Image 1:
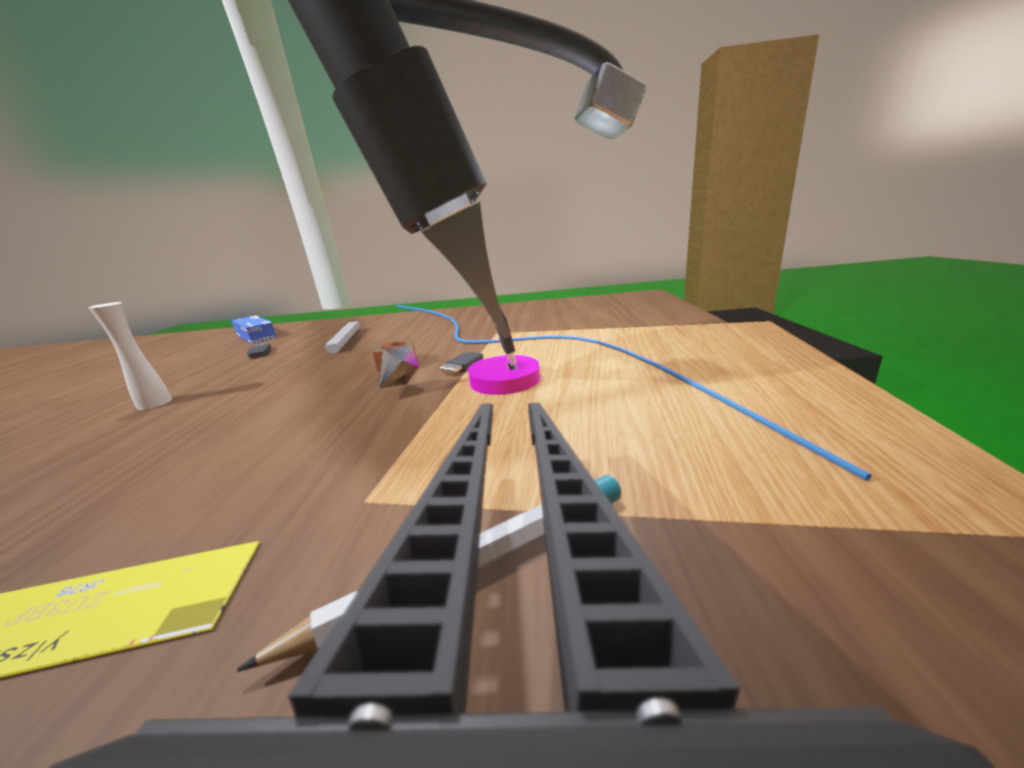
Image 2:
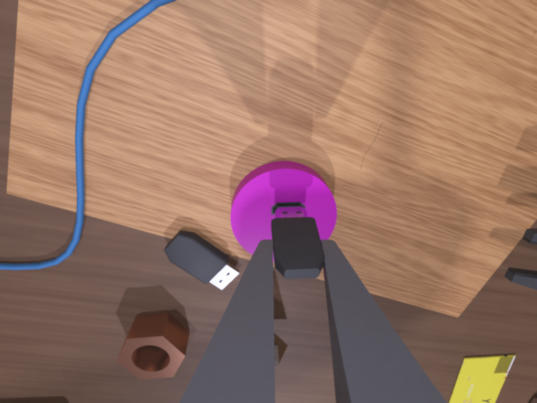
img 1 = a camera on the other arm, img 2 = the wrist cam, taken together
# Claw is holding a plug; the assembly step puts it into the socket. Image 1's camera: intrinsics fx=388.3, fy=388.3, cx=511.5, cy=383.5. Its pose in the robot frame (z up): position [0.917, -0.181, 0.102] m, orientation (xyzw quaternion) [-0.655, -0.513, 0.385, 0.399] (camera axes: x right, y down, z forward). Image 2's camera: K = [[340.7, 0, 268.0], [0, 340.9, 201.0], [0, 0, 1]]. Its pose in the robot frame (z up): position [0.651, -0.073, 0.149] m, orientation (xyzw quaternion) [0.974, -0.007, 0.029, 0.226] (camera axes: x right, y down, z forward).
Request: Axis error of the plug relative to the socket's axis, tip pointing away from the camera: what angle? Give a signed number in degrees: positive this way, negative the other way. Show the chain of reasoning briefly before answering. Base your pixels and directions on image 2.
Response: Tip at x=290, y=210
30 mm back along its center line: x=299, y=258
If it were straight, that would be at x=300, y=248
The difference has a component of 10.9 px farther from the camera
At about 2.19 px/mm, that's 10.9 / 2.19 = 5.0 mm
Its rear end leans asin(5.0 / 30) = 10° that way, so its tip points closer to the camera
Answer: -10

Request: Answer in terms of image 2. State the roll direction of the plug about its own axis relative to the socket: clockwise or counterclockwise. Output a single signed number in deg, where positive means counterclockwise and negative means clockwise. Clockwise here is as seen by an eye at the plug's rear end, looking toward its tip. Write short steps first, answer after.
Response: Across its tip, its midline runs from x=275, y=211 to x=306, y=210
Matched to the socket, that would run from x=275, y=211 to x=306, y=210
So it's rolled about 0°
Answer: 0
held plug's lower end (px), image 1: x=512, y=361
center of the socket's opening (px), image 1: x=512, y=366
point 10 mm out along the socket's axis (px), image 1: x=510, y=352
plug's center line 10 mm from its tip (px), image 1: x=508, y=348
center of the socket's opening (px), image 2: x=288, y=208
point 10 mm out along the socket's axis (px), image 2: x=290, y=218
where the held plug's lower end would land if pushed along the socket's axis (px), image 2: x=289, y=207
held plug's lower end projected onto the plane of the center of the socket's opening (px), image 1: x=512, y=366
